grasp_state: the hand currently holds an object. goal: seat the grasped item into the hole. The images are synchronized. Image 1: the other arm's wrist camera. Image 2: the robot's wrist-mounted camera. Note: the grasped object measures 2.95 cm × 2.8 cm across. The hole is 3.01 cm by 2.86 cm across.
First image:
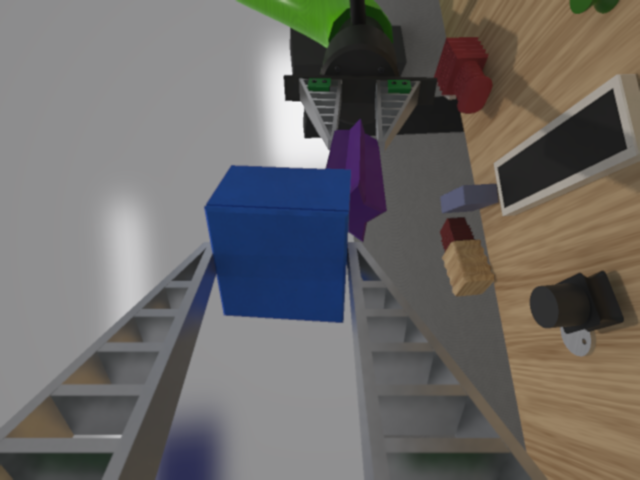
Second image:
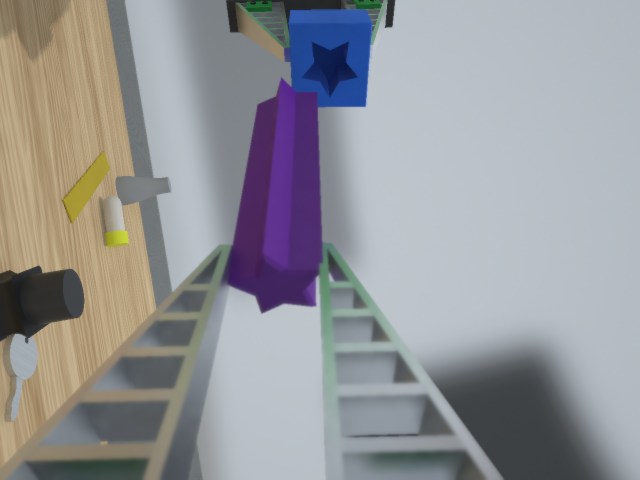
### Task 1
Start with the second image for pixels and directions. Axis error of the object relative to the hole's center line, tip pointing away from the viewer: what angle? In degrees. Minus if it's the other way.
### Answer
-5
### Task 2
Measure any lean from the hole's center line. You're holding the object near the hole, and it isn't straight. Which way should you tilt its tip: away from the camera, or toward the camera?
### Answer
away
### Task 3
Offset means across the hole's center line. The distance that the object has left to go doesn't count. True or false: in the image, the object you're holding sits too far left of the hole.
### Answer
True
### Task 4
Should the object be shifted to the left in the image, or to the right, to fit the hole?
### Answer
It should be shifted to the right.
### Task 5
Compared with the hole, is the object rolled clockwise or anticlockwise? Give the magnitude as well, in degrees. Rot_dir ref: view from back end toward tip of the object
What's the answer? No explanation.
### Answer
clockwise, 25°
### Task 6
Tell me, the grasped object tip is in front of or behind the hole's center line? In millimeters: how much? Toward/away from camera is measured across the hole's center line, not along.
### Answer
behind, 10.3 mm
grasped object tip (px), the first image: (350, 214)
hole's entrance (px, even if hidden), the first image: (293, 220)
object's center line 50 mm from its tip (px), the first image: (352, 173)
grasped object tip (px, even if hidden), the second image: (289, 106)
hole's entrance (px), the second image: (329, 68)
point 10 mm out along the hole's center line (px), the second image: (330, 74)
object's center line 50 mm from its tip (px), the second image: (285, 166)
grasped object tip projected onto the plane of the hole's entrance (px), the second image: (291, 88)
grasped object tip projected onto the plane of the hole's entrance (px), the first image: (348, 246)
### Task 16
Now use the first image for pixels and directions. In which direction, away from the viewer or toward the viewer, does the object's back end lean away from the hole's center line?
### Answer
away
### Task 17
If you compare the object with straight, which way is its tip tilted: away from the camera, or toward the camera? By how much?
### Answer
Toward the camera, 5 degrees
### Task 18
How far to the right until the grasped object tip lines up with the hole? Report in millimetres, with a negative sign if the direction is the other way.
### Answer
-21.7
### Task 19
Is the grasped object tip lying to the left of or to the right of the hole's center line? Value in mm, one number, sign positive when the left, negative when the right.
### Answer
-21.7
